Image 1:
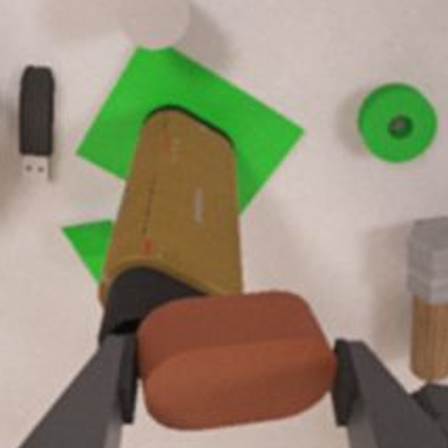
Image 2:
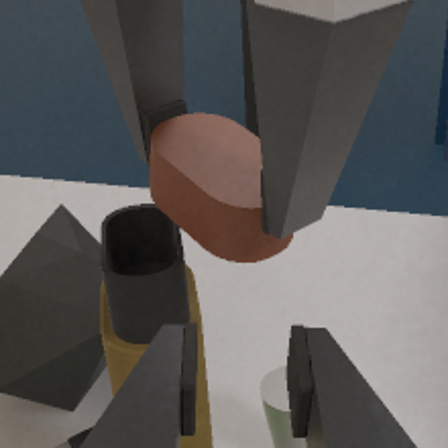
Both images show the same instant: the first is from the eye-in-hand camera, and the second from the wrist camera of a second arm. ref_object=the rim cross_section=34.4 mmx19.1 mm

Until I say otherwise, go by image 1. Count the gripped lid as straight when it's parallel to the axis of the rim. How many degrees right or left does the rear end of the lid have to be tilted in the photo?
11° left.

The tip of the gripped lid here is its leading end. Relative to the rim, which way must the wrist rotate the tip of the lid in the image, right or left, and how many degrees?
Right, 11 degrees

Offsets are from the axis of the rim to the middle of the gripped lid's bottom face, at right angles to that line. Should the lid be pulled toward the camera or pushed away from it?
pushed

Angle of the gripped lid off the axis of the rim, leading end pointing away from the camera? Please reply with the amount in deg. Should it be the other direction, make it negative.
1

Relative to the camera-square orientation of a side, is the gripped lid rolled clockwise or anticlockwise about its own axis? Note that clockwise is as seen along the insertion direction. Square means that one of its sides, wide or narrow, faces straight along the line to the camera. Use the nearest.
clockwise

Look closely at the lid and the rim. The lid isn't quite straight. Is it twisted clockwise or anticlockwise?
anticlockwise

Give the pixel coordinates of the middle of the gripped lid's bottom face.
(226, 336)

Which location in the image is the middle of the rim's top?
(167, 358)

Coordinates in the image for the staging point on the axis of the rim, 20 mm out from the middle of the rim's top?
(162, 424)

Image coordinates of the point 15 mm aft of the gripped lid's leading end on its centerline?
(243, 387)

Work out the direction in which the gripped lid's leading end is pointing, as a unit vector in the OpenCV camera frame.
[-0.20, -0.54, 0.82]

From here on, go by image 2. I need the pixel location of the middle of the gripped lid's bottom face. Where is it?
(219, 210)

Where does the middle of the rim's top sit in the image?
(141, 239)

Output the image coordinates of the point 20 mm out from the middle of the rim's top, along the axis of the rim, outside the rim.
(130, 163)

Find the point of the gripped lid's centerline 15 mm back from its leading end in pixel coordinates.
(224, 156)

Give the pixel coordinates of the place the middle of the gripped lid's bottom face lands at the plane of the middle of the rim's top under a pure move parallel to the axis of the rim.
(221, 238)

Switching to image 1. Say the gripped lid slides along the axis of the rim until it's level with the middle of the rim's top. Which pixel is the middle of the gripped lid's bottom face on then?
(226, 313)

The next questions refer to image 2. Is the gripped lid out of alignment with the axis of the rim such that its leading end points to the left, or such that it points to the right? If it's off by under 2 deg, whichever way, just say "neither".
left

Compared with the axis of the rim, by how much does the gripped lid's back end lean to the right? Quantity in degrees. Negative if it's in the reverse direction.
6

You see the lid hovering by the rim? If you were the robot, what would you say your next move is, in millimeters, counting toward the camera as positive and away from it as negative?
-3.3 mm

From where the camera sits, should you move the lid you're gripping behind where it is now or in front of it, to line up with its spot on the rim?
Behind
